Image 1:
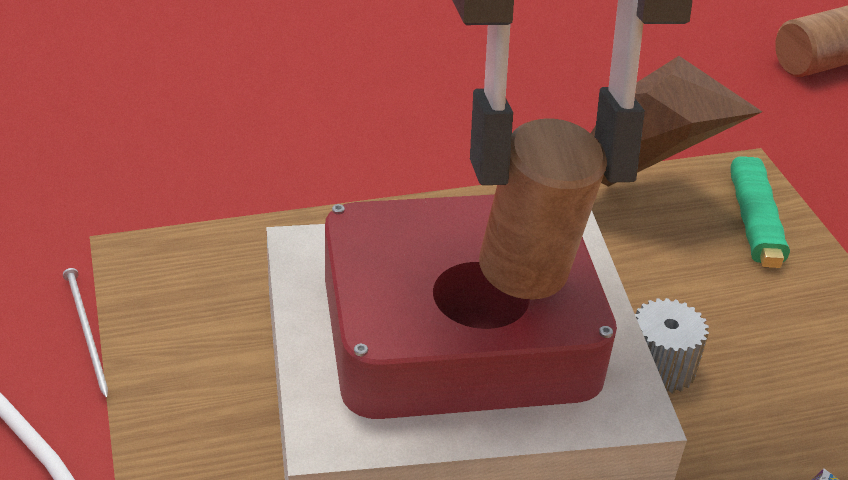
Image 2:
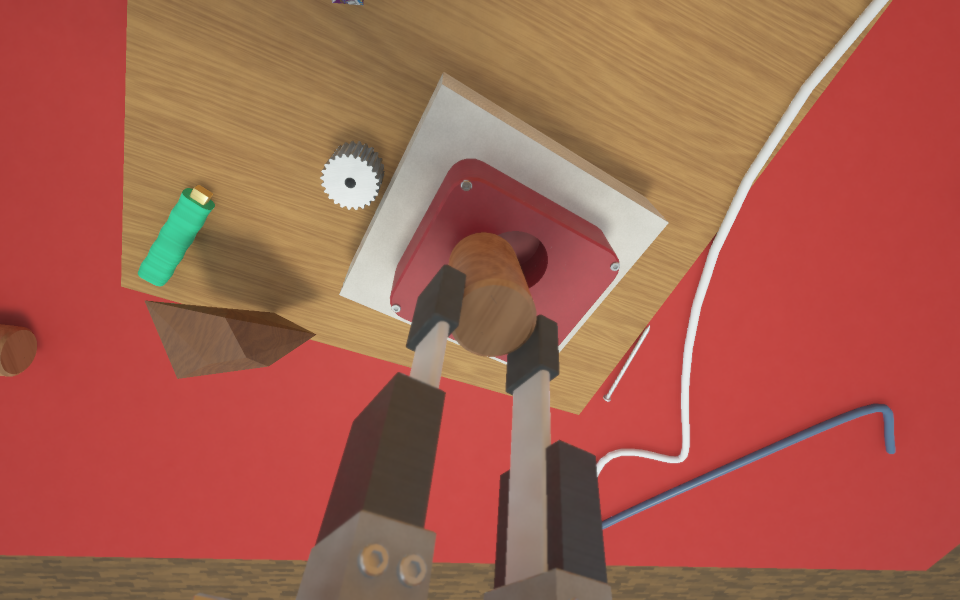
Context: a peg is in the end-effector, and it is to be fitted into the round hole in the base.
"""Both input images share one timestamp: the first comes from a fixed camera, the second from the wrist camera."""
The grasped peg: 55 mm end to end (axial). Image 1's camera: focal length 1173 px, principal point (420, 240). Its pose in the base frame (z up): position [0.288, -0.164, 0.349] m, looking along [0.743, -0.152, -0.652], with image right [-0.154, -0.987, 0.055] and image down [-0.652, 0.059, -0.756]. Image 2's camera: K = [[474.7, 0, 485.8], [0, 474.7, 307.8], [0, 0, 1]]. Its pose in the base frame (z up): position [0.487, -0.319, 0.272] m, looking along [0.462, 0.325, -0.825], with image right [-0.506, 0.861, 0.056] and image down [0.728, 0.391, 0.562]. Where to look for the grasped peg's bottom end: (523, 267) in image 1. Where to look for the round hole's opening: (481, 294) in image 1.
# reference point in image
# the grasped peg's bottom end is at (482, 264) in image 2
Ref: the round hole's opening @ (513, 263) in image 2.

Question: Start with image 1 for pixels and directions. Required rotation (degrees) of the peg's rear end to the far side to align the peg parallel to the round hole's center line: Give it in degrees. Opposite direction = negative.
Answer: 6

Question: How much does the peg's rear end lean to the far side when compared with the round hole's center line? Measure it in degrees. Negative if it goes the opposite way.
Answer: -6

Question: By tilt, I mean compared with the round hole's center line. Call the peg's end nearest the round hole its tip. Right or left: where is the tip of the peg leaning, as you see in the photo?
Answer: left

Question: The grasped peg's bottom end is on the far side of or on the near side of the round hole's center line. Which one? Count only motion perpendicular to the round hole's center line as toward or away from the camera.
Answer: Far side
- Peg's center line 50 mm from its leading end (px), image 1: (554, 161)
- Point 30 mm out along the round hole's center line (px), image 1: (489, 226)
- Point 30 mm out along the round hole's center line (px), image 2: (520, 297)
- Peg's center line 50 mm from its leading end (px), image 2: (492, 314)
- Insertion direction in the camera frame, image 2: [-0.06, -0.56, 0.82]
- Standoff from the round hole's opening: 8 mm
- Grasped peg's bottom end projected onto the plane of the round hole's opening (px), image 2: (482, 256)
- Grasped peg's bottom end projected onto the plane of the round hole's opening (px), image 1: (520, 283)

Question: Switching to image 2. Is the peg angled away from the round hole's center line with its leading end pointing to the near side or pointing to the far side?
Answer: Far side
